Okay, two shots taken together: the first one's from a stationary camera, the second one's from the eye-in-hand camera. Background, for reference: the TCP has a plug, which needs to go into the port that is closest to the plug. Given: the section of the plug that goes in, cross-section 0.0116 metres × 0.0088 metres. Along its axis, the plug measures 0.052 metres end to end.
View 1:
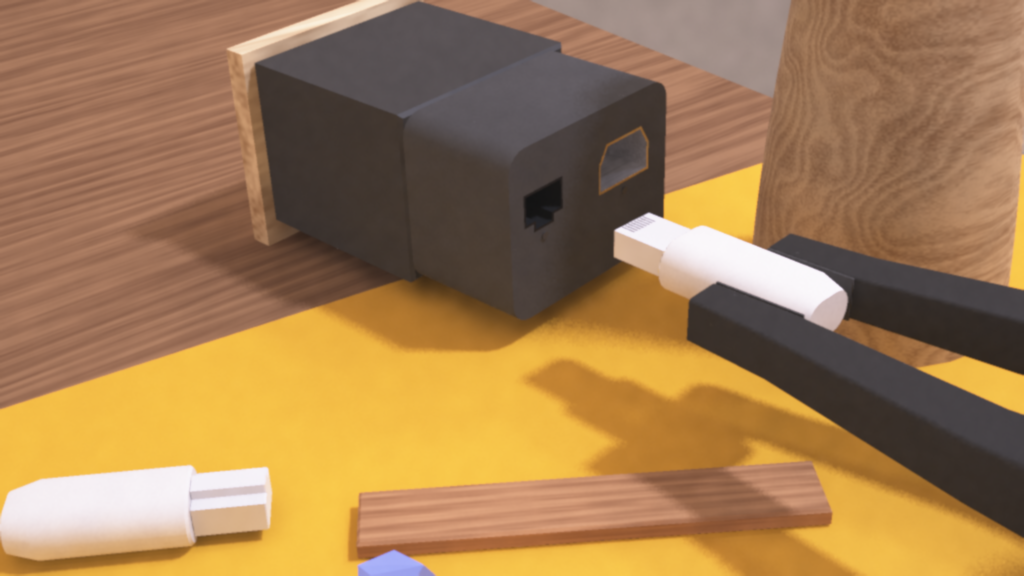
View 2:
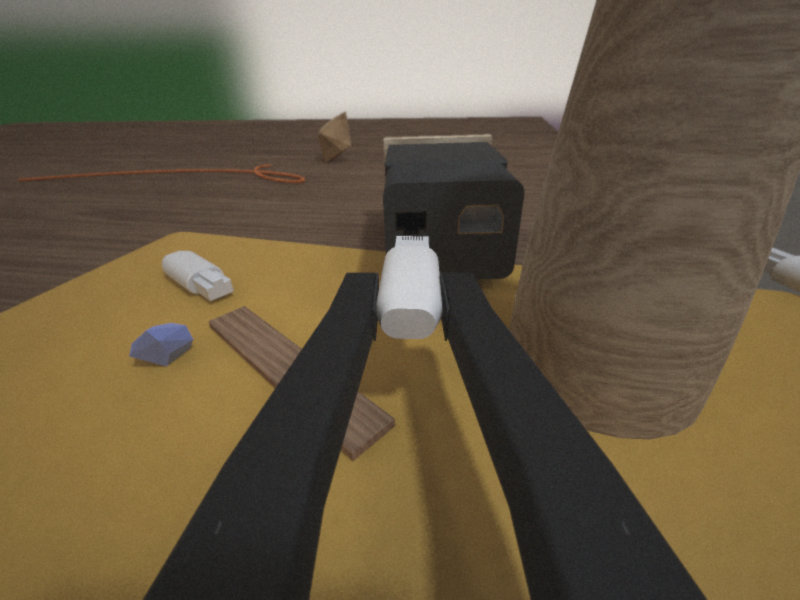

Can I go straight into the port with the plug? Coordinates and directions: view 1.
Yes. It's lined up and straight, so push it straight in.
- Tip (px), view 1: [630, 234]
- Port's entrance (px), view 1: [543, 202]
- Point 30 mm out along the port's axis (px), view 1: [645, 241]
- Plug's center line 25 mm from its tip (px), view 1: [720, 272]
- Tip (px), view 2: [412, 244]
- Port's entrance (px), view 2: [410, 221]
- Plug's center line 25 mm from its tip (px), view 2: [410, 275]
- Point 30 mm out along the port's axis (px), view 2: [412, 249]
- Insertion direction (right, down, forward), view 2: [0.01, -0.52, 0.85]
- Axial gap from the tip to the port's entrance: 26 mm
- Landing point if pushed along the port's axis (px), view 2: [411, 220]
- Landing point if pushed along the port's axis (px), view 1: [543, 201]
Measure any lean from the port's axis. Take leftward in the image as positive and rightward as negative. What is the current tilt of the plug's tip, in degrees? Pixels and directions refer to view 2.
-2°
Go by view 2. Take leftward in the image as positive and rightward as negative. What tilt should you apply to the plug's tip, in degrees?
2°
